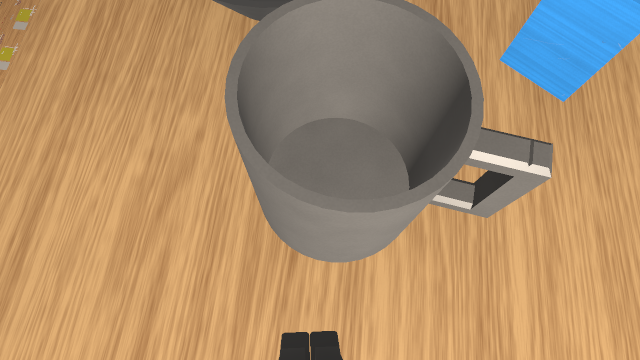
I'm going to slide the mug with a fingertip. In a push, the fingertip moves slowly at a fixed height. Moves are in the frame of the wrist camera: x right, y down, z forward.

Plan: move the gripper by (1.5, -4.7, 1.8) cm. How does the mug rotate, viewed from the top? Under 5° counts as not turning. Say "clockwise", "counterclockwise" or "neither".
neither

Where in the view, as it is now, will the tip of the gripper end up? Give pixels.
(354, 190)
